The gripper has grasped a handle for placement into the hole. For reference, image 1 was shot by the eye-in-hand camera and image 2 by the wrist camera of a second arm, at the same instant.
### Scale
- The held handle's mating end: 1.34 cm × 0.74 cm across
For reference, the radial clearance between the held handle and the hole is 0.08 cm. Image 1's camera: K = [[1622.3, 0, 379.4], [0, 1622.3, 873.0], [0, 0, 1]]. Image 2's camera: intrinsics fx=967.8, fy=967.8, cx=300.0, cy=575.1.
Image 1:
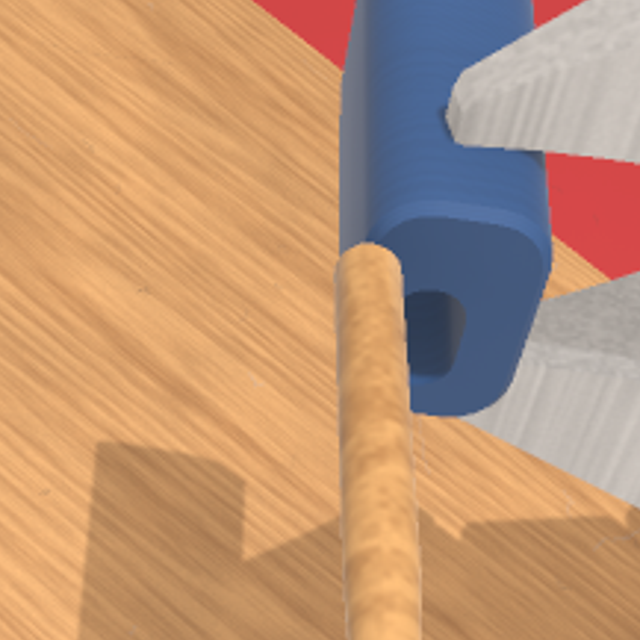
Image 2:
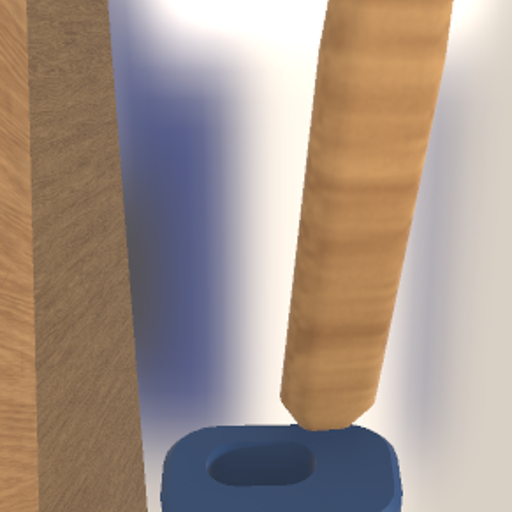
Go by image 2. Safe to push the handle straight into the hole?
No. Tilt the handle's rear end 6 deg left, pivoting on its leading end. Twist it 12 deg clockwise, as seen from its rear end. Shift the handle 9 mm left and 8 mm to the near side. Then slide it straight in.
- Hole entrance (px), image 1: [423, 339]
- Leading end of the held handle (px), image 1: [367, 274]
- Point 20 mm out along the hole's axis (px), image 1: [426, 470]
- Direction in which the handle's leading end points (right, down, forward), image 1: [-0.03, -0.83, 0.55]
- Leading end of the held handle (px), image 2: [324, 419]
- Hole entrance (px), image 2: [261, 463]
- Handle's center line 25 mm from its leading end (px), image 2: [349, 258]
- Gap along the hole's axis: 1 mm
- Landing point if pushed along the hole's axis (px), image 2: [324, 422]
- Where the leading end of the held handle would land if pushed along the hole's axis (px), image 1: [367, 270]
